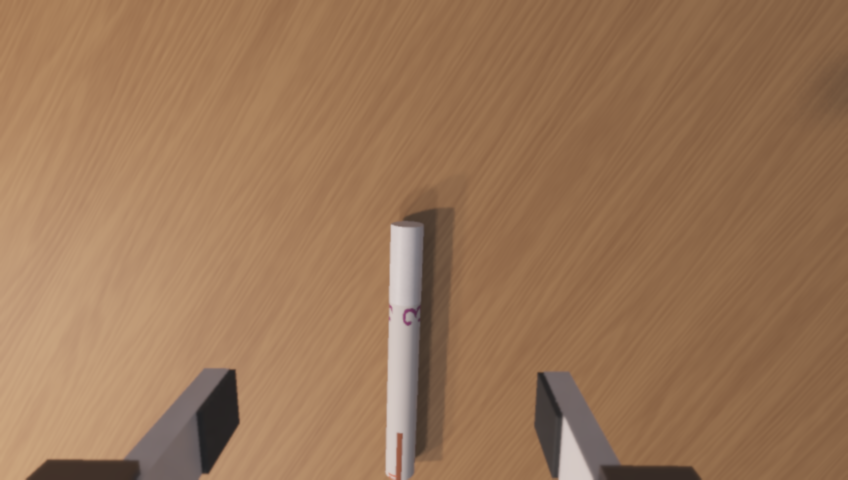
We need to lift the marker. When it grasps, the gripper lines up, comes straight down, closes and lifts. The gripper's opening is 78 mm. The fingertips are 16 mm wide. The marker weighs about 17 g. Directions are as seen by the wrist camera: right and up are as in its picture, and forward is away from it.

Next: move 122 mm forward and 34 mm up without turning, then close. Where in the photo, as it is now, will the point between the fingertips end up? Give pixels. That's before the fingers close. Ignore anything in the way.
(403, 255)

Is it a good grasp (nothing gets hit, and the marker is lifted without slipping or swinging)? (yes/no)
no

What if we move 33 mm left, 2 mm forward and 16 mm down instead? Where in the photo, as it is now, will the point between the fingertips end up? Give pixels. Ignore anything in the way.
(263, 454)

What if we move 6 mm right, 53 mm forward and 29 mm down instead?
(414, 435)

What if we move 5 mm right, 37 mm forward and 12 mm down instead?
(410, 401)
